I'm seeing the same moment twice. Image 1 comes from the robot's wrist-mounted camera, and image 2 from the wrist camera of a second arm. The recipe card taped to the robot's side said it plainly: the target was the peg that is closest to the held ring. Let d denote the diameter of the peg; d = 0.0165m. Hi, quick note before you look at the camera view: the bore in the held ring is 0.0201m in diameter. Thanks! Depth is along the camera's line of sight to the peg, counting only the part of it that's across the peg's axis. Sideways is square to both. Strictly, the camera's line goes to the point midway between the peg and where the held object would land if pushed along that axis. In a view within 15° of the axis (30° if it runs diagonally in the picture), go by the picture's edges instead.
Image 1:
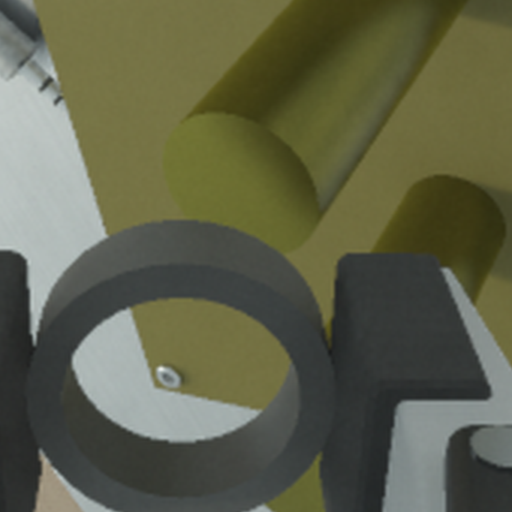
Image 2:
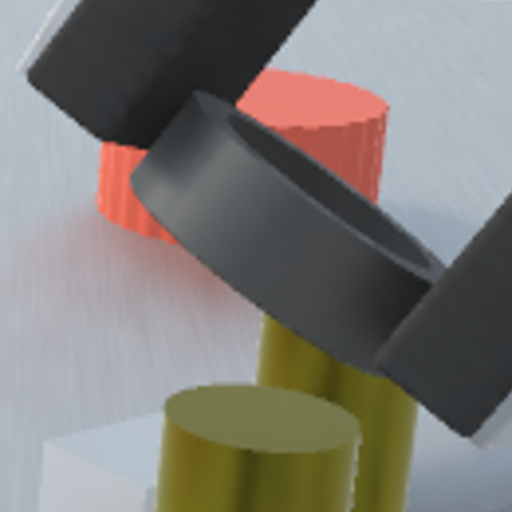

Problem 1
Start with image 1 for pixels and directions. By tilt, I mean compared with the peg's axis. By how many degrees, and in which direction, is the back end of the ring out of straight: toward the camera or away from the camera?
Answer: 28.1°, toward the camera

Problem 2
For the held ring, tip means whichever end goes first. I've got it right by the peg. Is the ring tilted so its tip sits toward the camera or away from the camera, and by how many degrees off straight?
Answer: Tip away from the camera, 28.1°

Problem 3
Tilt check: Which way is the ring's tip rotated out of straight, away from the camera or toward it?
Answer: The tip is rotated 28.1° away from the camera.

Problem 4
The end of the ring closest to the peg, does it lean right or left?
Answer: It leans left.

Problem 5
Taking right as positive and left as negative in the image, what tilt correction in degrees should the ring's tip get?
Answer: 16.4°

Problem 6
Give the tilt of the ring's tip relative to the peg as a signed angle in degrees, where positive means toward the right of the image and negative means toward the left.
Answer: -16.4°

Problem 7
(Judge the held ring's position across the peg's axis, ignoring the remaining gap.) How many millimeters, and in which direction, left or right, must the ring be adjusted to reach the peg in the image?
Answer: 4.8 mm, left

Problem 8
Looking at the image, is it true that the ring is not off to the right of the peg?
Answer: No

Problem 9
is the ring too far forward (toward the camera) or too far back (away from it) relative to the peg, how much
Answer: too far back, 6.1 mm
